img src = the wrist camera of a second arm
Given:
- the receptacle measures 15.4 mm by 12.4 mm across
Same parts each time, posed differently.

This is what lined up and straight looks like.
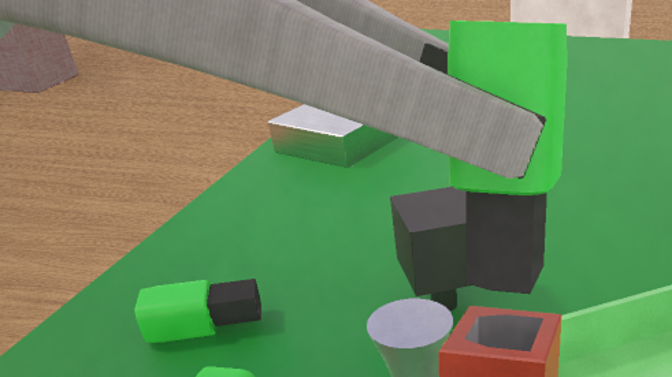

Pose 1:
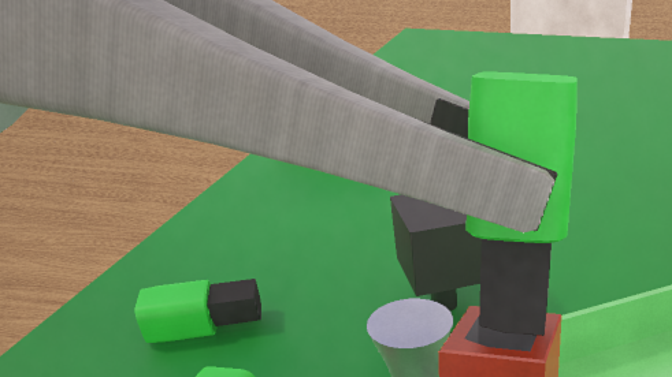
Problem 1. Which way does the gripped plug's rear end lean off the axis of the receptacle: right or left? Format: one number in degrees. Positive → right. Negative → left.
1
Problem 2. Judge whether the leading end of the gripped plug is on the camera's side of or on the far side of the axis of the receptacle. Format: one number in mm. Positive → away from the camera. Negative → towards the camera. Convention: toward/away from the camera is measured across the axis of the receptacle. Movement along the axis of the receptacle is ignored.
-0.1
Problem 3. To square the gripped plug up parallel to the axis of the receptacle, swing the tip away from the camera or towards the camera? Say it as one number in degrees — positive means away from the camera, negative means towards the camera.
1
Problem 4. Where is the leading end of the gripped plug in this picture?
(514, 318)
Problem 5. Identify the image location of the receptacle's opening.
(504, 330)
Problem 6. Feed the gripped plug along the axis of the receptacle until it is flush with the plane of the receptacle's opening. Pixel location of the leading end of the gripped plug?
(513, 330)

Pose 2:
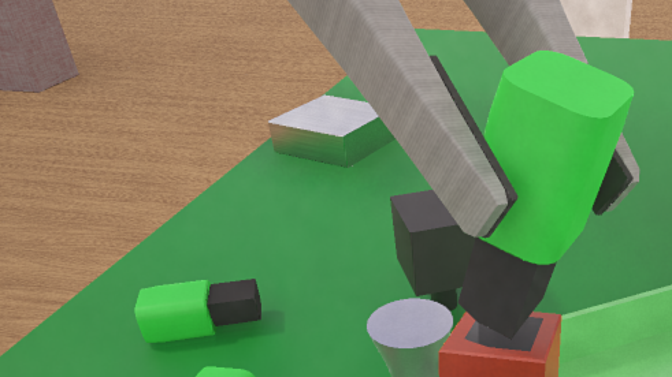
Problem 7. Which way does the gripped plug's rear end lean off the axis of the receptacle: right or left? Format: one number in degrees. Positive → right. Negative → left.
14
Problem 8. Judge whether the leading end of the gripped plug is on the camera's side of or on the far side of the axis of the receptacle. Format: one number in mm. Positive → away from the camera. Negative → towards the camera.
-1.6
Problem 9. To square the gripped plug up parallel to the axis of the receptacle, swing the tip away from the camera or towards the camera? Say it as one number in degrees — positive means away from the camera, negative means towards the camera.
-17
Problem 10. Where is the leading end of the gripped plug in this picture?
(498, 304)
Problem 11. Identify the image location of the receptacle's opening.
(504, 330)
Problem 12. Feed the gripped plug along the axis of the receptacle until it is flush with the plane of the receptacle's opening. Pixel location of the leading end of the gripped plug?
(498, 334)

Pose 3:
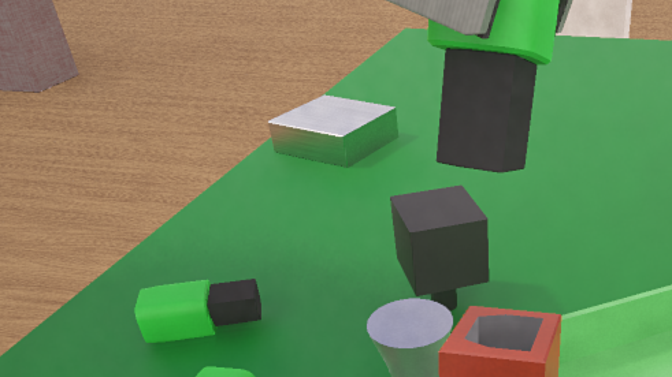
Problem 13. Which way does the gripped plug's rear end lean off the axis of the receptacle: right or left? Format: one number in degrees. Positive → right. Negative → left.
6
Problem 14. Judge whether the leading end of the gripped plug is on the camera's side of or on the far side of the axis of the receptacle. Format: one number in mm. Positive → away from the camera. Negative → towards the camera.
-1.0
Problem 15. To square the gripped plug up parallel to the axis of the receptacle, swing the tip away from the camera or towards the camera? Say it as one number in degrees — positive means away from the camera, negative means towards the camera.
7
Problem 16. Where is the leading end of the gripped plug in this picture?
(480, 166)
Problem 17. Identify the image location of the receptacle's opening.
(504, 330)
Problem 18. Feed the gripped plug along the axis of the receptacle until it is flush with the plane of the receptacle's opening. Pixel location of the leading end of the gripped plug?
(479, 332)

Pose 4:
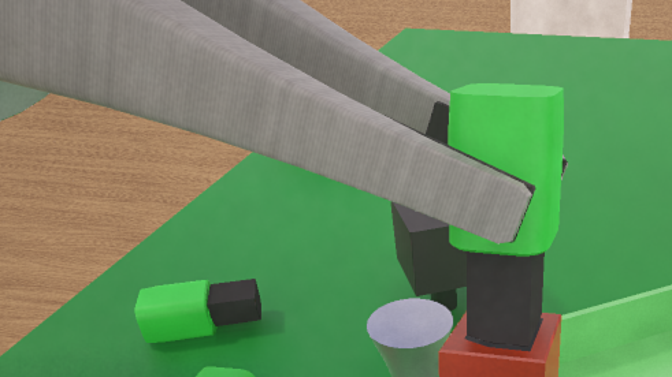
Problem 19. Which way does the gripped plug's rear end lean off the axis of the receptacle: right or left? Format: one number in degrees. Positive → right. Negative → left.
0
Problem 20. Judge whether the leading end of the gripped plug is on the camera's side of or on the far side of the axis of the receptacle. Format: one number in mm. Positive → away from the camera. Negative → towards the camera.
0.0
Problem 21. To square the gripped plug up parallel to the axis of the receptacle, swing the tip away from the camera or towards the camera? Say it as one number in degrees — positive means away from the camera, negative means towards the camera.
0
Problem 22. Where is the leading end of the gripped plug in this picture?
(504, 327)
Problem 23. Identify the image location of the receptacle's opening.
(504, 330)
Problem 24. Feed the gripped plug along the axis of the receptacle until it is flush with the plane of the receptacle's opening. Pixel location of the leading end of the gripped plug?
(504, 330)

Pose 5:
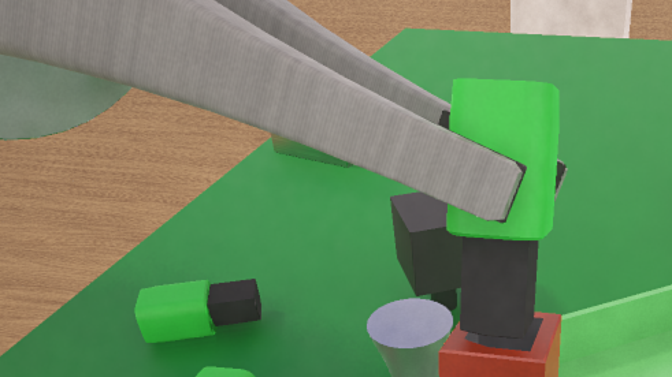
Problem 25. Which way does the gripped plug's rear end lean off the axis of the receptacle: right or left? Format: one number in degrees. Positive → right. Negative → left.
2
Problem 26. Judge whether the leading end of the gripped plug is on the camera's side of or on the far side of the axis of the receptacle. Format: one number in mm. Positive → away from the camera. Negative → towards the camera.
-1.2
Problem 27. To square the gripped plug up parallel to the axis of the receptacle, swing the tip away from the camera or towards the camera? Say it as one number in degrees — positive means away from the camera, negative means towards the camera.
9
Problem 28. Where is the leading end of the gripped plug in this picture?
(497, 326)
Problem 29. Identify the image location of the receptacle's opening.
(504, 330)
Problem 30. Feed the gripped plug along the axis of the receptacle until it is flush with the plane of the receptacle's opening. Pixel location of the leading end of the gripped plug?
(497, 333)
